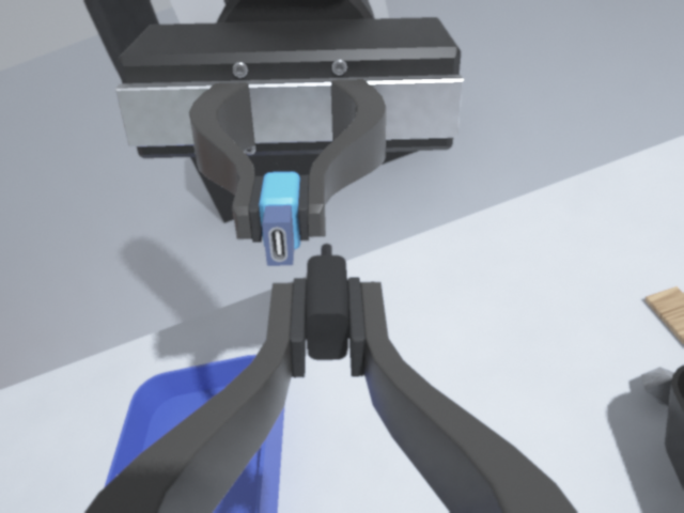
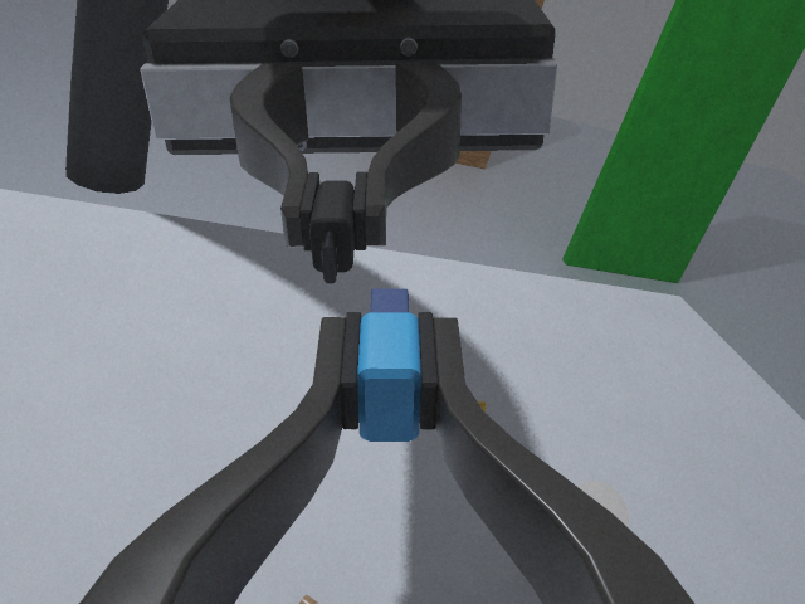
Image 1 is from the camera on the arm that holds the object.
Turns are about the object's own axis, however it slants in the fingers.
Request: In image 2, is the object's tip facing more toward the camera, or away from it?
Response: Toward
